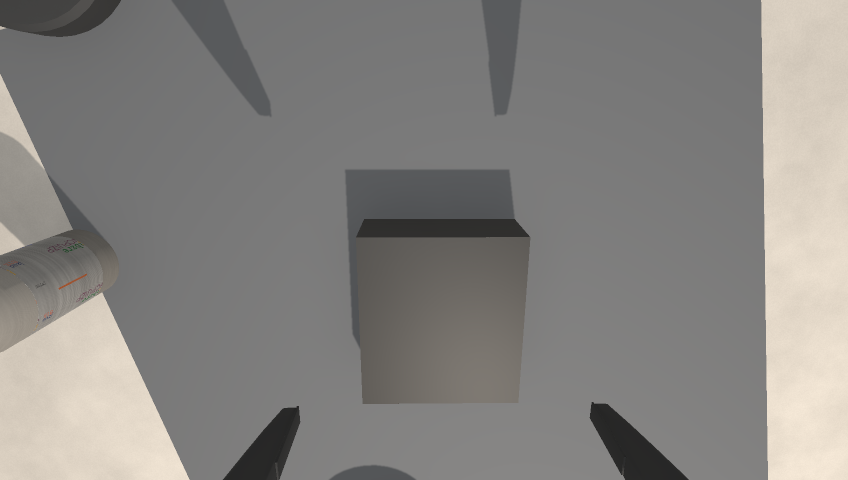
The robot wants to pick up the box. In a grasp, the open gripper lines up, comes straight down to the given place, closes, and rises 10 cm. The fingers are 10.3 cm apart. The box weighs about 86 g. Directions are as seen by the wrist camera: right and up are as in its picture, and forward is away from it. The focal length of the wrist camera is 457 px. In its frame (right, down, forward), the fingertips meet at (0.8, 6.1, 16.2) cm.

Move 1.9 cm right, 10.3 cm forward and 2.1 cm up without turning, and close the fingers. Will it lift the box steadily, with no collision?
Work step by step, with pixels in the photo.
Open fingertips: (380, 309) and (558, 307)
Their height above the table: 2.2 cm
Way in: a finger hits the box at (378, 327).
Answer: No.

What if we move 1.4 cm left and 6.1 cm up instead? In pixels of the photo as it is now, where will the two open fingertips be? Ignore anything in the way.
(258, 239) and (549, 237)

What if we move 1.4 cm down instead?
(299, 453) and (590, 449)

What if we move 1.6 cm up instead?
(299, 369) and (590, 365)

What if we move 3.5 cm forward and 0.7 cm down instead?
(321, 400) and (560, 397)
